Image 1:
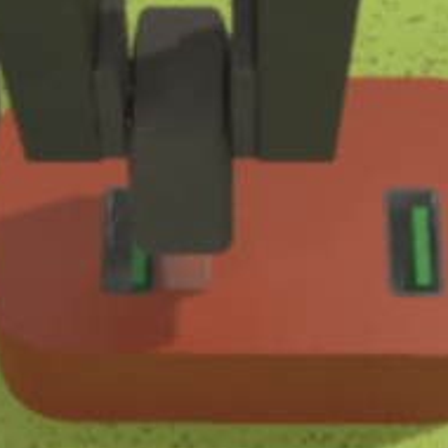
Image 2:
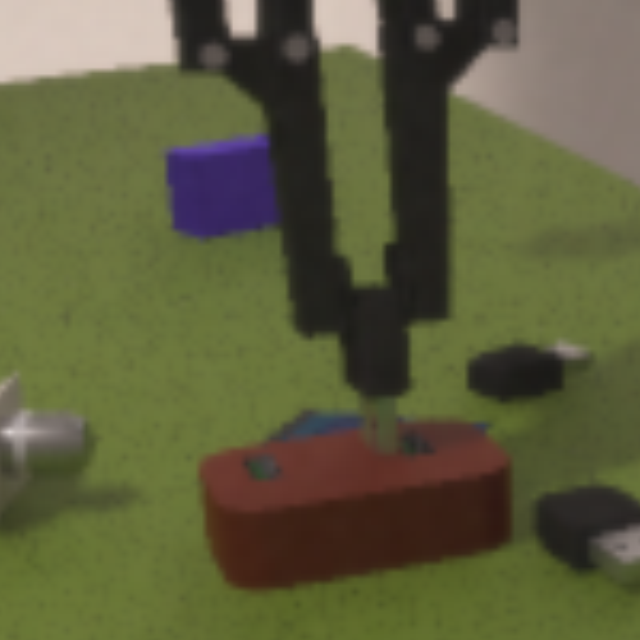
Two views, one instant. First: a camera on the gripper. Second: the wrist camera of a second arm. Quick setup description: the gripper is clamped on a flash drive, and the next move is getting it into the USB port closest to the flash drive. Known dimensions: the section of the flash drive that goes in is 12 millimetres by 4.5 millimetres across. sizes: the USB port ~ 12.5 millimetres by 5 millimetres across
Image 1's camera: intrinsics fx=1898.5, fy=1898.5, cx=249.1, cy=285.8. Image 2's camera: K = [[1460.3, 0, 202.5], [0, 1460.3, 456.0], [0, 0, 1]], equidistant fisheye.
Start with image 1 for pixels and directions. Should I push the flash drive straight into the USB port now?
Not yet. Tilt the flash drive's tail end 2° away from the camera, pivoting on its tip. Shift the flash drive 6.0 mm left and 0.7 mm away from the camera. Then push it straight in.
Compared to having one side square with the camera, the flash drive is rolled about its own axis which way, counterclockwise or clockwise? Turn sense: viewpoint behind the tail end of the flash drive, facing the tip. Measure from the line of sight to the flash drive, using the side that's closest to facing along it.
clockwise
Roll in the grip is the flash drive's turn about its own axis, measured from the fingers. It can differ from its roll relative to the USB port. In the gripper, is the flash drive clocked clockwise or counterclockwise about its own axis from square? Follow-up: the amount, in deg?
0°
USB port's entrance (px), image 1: (130, 239)
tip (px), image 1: (188, 240)
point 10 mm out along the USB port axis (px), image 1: (126, 186)
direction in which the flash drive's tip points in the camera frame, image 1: [0.00, 0.48, 0.88]
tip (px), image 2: (381, 446)
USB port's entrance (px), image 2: (411, 444)
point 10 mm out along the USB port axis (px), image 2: (408, 395)
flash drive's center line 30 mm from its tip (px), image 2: (370, 295)
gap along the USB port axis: 0.4 mm
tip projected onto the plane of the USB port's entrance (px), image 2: (381, 448)
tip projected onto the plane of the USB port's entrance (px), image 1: (188, 242)
